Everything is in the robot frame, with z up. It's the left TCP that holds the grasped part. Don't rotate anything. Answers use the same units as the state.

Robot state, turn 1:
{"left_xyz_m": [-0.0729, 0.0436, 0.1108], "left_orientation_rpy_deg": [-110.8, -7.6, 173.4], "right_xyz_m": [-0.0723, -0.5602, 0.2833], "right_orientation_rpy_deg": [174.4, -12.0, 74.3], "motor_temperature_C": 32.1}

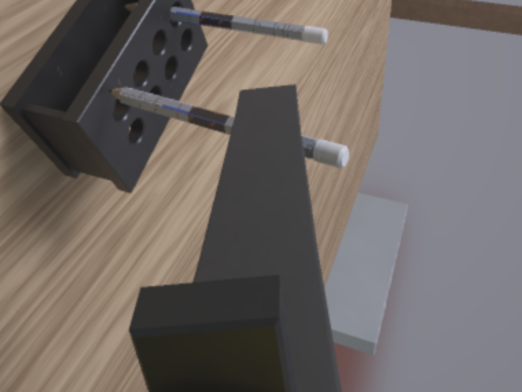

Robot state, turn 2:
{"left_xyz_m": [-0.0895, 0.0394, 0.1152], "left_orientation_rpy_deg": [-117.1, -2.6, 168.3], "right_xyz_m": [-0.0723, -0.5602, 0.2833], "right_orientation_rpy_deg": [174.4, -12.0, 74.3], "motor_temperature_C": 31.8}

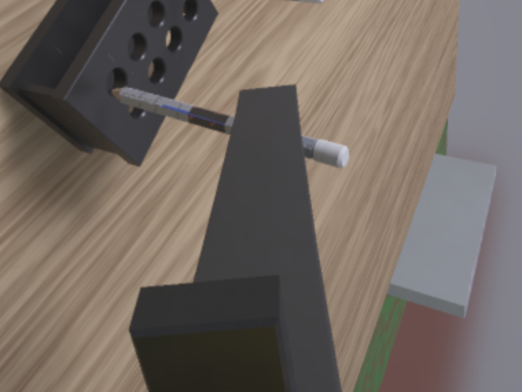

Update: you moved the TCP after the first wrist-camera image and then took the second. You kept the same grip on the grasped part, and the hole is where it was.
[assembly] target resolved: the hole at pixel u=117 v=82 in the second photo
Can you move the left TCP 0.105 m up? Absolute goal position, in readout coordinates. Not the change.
[-0.0895, 0.0394, 0.2202]

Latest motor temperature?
31.8 C
